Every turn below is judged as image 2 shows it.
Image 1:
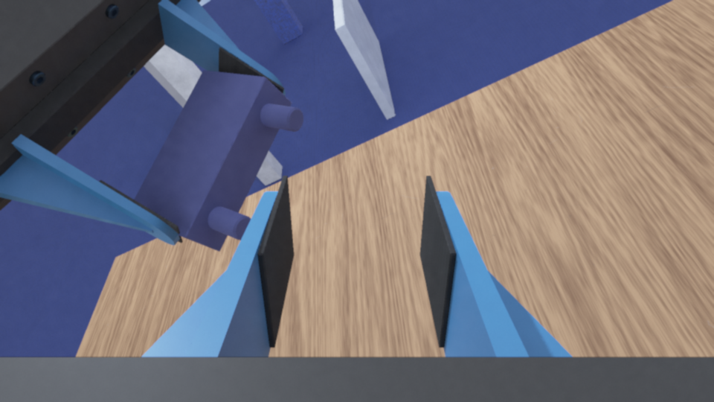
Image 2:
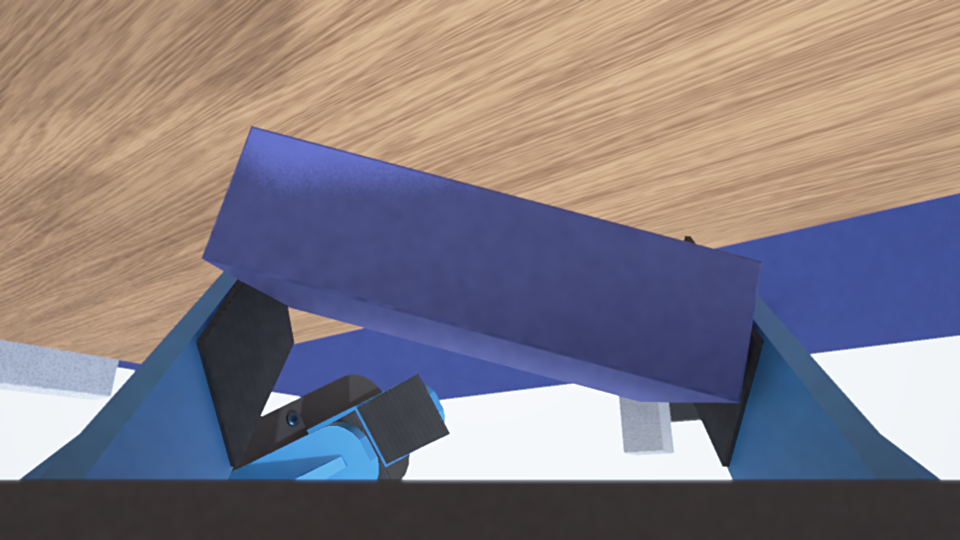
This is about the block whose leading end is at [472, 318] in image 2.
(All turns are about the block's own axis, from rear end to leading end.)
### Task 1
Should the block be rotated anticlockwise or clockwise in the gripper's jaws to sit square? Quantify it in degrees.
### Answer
anticlockwise, 15°
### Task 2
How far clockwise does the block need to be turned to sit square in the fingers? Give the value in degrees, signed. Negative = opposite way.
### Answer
-15
